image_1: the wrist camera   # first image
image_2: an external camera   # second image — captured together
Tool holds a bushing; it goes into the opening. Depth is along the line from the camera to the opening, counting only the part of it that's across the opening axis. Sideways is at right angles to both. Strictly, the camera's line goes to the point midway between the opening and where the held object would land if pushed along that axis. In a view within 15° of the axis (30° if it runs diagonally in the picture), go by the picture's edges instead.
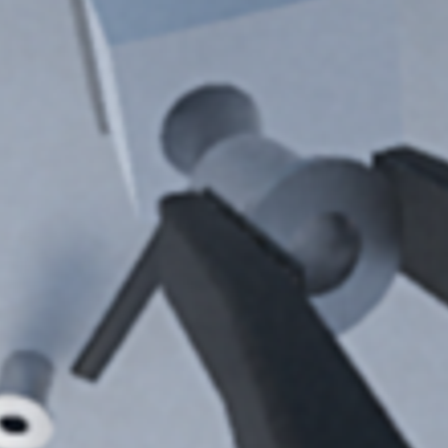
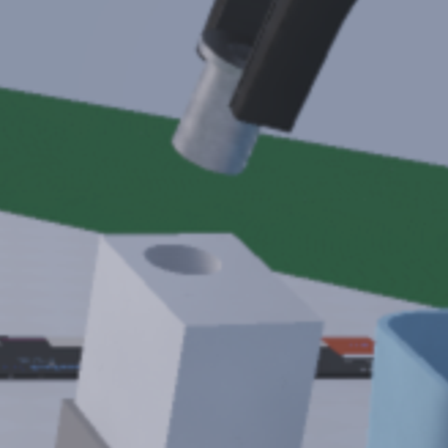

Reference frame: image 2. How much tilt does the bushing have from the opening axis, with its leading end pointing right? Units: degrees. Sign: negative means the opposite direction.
-12.8
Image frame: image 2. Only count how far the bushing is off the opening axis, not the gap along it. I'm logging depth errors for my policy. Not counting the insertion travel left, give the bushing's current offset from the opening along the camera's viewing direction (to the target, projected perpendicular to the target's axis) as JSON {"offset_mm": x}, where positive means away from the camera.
{"offset_mm": 2}
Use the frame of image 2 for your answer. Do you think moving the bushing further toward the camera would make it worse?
No
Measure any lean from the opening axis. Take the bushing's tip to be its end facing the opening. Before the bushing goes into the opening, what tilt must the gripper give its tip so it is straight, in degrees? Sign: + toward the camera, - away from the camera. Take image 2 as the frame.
+3.6°
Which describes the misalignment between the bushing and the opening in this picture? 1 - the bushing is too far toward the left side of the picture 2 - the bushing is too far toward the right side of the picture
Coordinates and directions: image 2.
2
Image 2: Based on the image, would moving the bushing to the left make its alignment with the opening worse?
No
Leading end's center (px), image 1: [243, 193]
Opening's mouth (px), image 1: [211, 132]
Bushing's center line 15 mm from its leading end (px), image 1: [289, 228]
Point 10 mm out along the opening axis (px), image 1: [226, 161]
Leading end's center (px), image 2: [208, 154]
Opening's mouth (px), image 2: [182, 259]
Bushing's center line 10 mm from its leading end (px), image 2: [225, 113]
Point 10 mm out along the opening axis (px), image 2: [189, 216]
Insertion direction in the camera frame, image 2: [-0.17, 0.94, 0.30]
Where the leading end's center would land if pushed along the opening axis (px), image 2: [191, 257]
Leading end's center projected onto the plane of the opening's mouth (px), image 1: [204, 120]
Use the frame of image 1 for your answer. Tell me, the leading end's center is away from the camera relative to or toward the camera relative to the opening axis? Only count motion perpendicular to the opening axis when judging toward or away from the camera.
Toward
